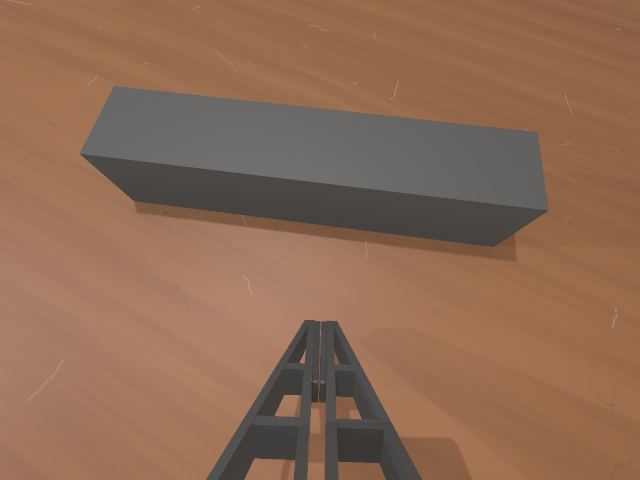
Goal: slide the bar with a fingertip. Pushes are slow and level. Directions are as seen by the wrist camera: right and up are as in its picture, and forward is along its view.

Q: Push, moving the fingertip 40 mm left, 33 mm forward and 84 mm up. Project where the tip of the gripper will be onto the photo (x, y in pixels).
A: [218, 87]

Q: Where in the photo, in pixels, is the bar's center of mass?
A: [313, 170]

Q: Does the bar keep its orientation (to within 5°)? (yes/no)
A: no

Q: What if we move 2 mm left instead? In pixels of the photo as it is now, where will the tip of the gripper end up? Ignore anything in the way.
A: [311, 329]
